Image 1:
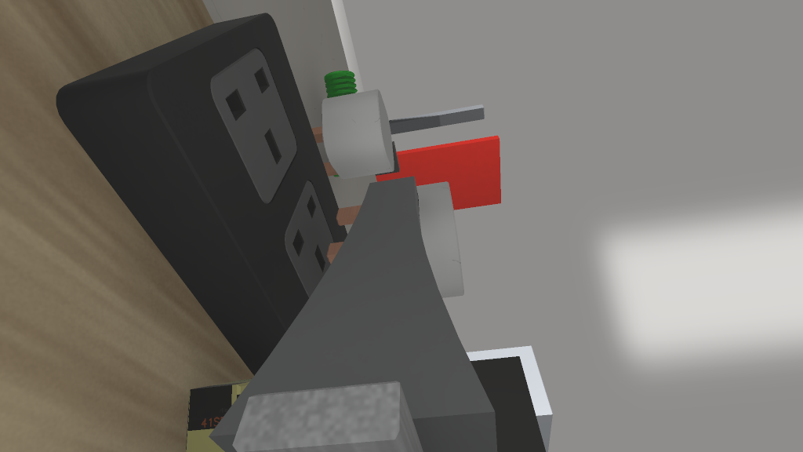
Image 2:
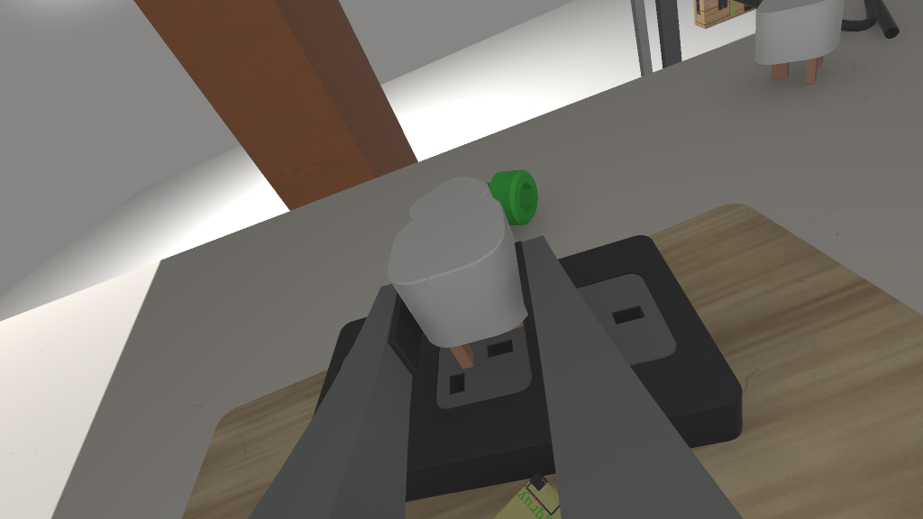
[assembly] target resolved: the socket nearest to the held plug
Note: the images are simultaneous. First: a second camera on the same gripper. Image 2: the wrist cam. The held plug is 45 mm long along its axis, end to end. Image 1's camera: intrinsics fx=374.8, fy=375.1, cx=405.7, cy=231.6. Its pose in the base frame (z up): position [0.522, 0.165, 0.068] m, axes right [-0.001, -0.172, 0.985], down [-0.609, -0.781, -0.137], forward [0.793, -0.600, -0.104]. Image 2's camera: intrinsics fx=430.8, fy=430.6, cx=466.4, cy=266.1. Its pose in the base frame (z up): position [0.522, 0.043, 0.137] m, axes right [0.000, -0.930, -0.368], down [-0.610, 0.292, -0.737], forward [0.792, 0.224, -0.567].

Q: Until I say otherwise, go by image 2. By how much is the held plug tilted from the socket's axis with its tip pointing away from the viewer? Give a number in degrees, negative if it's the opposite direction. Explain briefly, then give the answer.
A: If it were straight, the held plug would be seen about 46° from end-on
It's seen about 46° from end-on
Its back end leans 46 - 46 = 0°
Answer: 0
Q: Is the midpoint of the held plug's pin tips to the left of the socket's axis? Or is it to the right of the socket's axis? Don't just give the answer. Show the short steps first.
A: Tip at [492, 331], socket at [481, 353]
Gap along the axis ≈ 8.0 mm
Pushed straight in, it lands at [500, 345]
Its miss has a component of 20.6 px to the right
Scale that way ≈ 2.67 px/mm
Offset = 20.6 / 2.67 = 7.7 mm
Answer: Right
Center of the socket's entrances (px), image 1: [314, 243]
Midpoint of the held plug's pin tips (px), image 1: [340, 253]
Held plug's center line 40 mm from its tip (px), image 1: [443, 239]
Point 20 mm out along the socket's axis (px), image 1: [366, 236]
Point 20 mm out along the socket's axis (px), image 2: [461, 317]
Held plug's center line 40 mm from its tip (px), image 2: [450, 247]
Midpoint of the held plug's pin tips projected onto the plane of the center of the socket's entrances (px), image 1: [321, 256]
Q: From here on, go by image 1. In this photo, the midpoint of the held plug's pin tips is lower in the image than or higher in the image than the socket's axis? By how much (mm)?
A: Lower, 5.1 mm
